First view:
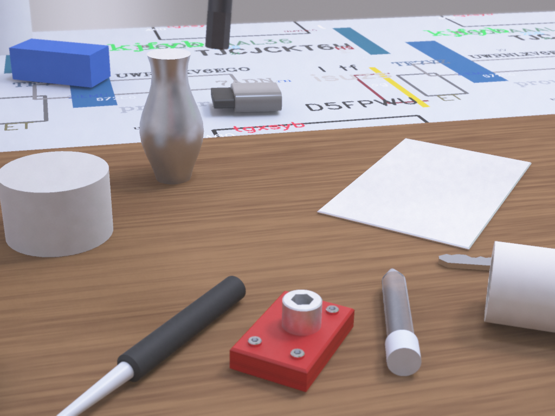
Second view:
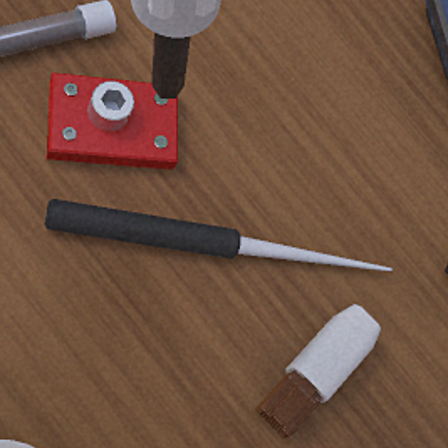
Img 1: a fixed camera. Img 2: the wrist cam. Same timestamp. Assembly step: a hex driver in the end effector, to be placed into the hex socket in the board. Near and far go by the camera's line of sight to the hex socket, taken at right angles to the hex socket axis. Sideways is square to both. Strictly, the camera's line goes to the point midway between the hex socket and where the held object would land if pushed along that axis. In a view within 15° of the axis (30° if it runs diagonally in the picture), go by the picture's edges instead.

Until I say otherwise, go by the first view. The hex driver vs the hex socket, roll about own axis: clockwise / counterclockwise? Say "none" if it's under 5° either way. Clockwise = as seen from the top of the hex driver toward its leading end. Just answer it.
none
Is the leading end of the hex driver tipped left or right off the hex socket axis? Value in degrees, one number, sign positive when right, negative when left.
-4
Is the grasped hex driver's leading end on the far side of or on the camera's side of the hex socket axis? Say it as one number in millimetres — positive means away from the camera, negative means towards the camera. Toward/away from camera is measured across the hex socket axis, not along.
13
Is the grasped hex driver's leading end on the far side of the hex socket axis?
yes
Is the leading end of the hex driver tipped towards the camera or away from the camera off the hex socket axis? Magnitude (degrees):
10° towards
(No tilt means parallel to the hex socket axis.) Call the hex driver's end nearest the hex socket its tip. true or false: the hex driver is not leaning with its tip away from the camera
true
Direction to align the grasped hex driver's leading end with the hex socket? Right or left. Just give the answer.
right
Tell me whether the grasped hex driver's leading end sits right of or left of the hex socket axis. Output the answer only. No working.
left
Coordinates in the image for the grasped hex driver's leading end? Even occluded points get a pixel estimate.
(216,48)
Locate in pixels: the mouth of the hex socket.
(302,299)
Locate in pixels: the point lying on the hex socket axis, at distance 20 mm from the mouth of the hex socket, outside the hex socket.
(304,240)
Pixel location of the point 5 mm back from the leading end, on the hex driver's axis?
(218,30)
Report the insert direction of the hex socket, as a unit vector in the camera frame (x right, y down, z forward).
[-0.02, 0.91, 0.42]
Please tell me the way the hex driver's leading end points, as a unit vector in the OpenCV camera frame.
[-0.09, 0.96, 0.27]
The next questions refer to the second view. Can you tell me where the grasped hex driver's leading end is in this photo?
(167,86)
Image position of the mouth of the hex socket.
(113,99)
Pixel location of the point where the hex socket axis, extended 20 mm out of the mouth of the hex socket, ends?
(125,69)
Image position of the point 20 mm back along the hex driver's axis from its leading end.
(171,41)
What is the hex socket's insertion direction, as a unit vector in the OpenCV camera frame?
[-0.28, 0.28, 0.92]
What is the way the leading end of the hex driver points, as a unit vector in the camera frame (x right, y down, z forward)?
[-0.10, 0.28, 0.95]
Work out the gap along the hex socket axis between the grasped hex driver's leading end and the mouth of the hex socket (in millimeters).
73
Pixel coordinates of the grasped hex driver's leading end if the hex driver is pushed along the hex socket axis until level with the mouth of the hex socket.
(110,195)
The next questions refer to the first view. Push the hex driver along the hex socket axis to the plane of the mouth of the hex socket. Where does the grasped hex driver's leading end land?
(219,276)
